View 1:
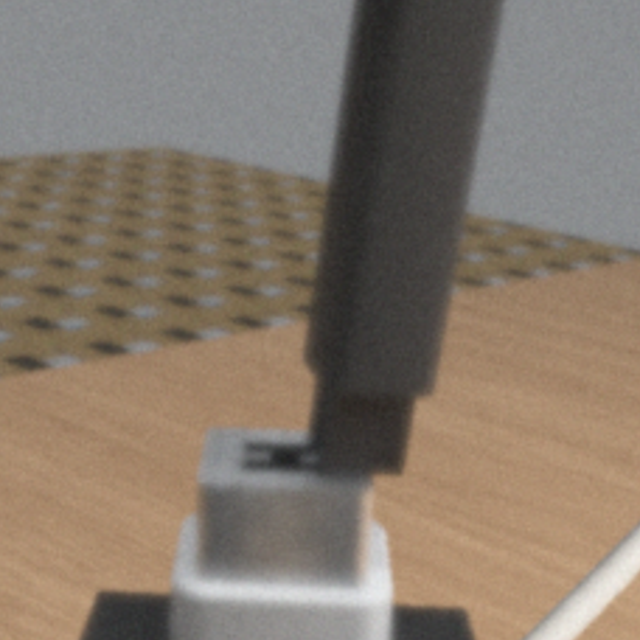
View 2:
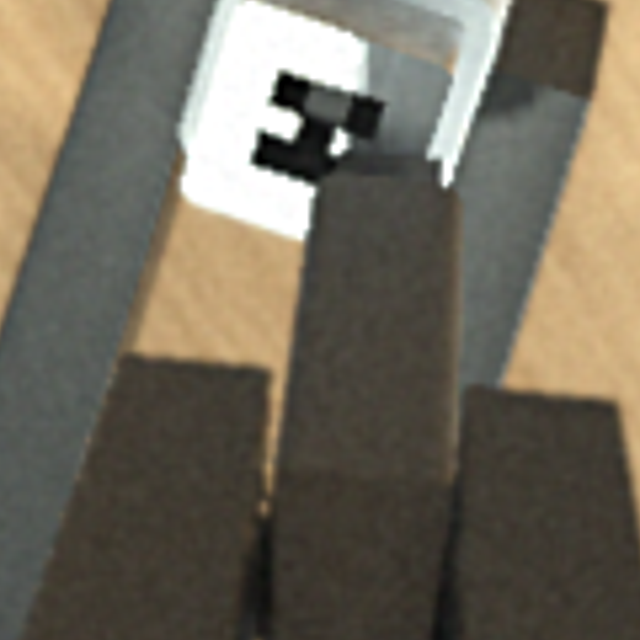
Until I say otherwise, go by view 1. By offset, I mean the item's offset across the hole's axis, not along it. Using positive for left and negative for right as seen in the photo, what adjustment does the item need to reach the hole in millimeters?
+4 mm
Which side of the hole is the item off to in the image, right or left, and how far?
Right, 4 mm
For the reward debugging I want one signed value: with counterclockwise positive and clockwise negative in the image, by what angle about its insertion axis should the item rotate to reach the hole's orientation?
-13°
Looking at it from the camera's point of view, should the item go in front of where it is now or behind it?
behind
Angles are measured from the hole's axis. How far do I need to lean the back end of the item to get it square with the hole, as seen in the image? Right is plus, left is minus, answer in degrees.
-5°
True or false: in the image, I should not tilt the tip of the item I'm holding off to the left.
True
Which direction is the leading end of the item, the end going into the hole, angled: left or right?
left
